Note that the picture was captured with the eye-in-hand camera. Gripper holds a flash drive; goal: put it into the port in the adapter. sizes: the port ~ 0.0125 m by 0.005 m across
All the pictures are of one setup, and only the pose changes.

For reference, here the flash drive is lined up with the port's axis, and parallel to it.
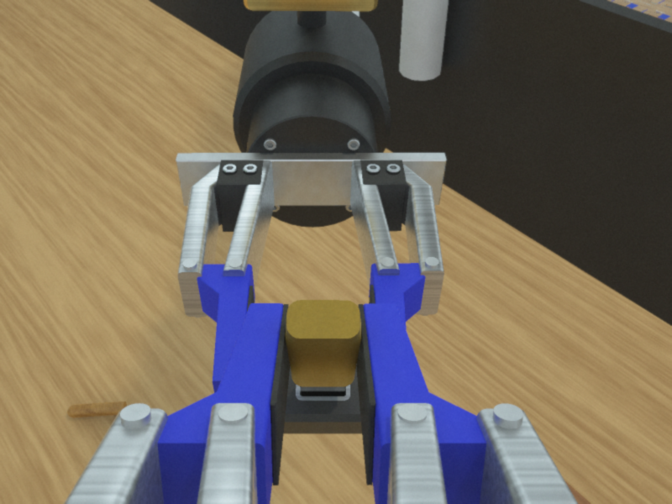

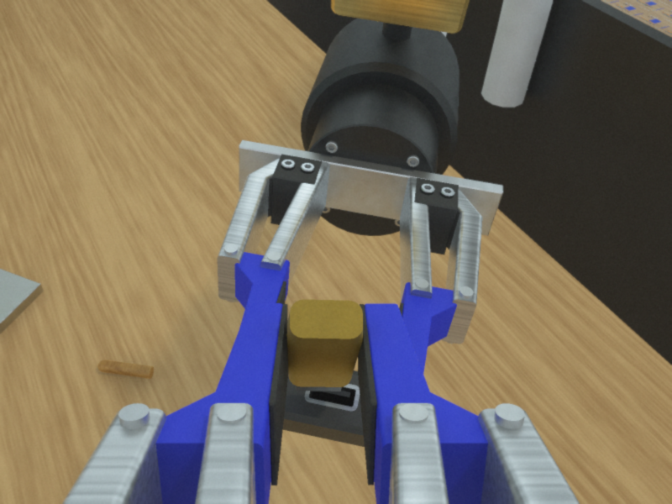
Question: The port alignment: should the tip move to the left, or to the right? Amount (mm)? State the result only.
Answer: Right, 4 mm
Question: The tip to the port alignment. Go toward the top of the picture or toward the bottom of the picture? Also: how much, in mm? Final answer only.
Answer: Down, 1 mm
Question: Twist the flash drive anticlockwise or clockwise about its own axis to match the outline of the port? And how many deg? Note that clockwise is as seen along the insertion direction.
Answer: Clockwise, 11°

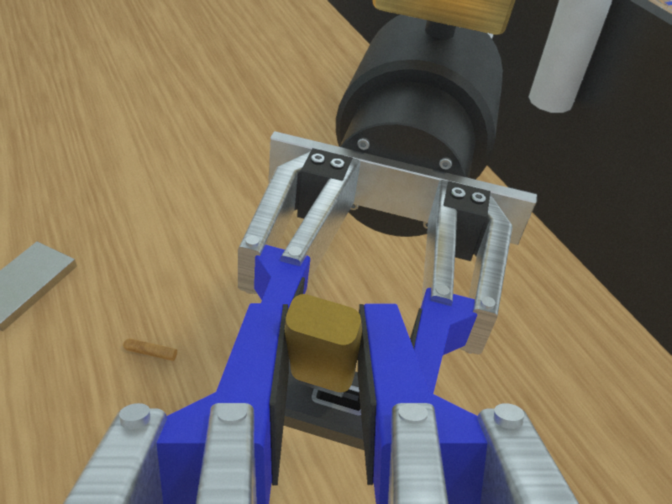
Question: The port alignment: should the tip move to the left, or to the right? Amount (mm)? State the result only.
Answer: Right, 5 mm
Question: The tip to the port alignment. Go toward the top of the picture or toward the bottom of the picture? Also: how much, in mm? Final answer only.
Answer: Down, 2 mm
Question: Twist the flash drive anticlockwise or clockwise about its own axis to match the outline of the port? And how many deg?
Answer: Anticlockwise, 1°

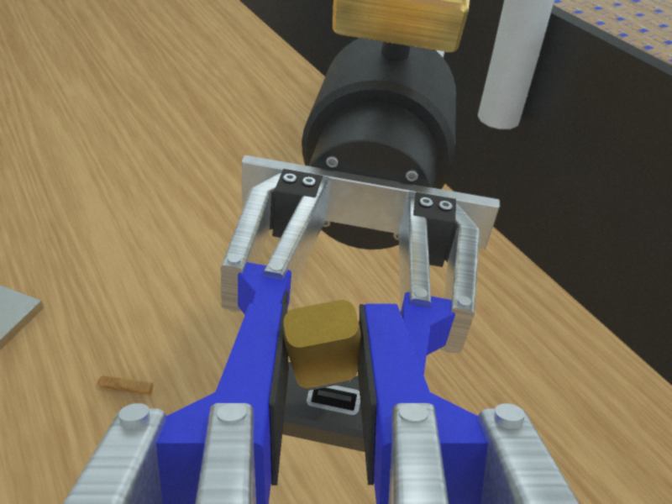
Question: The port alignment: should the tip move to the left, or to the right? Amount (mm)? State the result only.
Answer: Right, 2 mm
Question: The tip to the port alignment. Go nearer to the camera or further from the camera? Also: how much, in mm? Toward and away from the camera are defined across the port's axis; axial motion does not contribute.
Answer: Nearer, 2 mm
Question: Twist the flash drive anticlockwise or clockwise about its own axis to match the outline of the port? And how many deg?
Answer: Clockwise, 23°

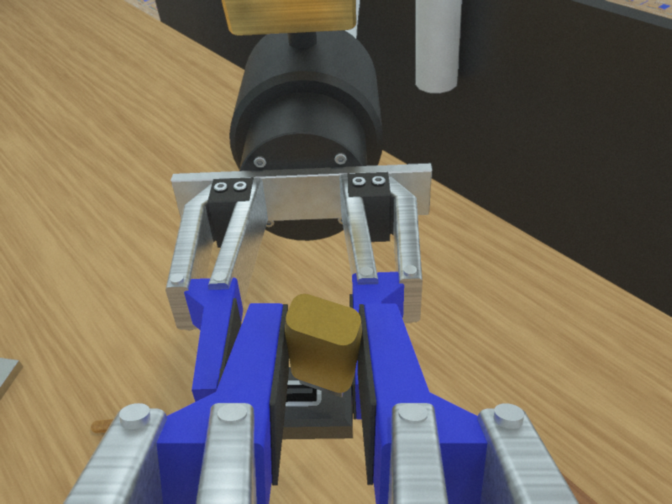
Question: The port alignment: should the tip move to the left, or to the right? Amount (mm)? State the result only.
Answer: Left, 8 mm
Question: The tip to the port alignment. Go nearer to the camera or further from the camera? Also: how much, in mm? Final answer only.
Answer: Further, 3 mm
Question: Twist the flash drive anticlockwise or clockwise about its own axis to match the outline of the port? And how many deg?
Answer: Anticlockwise, 19°

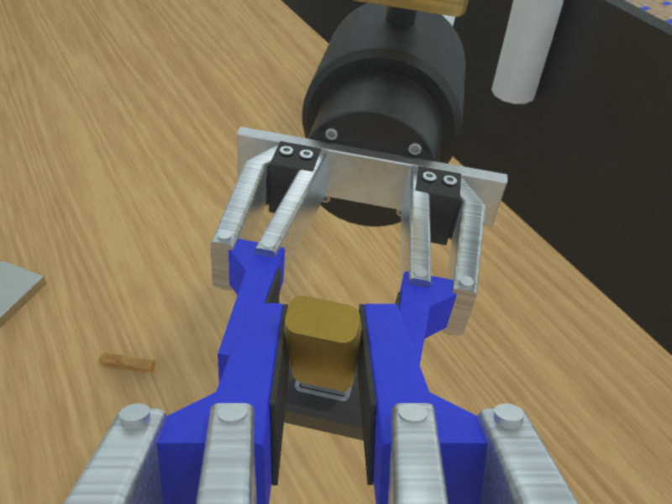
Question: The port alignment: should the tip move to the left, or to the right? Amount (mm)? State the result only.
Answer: 0 mm
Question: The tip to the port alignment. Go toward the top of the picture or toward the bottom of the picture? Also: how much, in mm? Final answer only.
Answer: 0 mm
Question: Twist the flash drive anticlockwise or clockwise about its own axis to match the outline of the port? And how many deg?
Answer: 0°

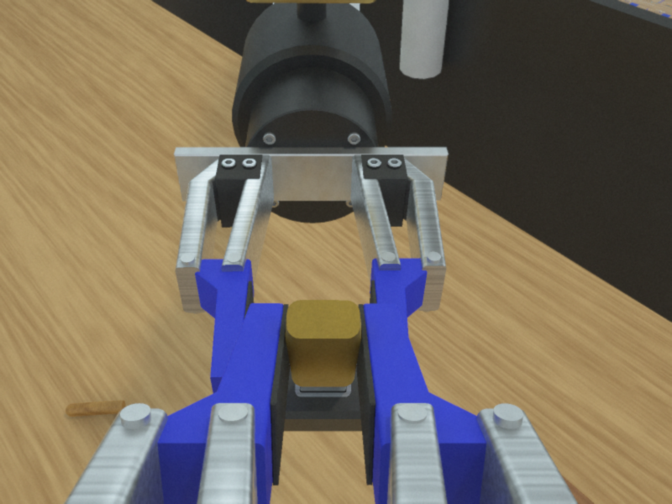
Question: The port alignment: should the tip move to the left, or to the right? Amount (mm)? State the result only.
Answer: 0 mm
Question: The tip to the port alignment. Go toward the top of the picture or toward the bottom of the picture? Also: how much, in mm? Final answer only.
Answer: 0 mm
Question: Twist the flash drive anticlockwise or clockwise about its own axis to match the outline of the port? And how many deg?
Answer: 0°

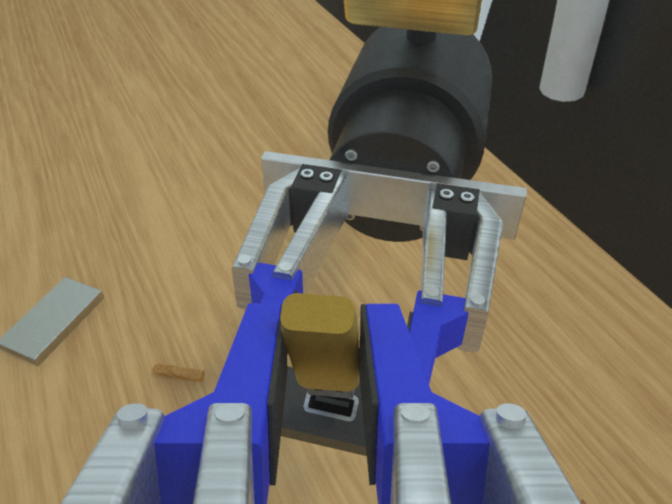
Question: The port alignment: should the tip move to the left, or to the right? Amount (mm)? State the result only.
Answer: Left, 1 mm
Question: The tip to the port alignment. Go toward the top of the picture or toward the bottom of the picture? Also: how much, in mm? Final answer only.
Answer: Down, 1 mm
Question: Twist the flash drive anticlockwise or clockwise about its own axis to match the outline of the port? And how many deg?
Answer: Clockwise, 8°
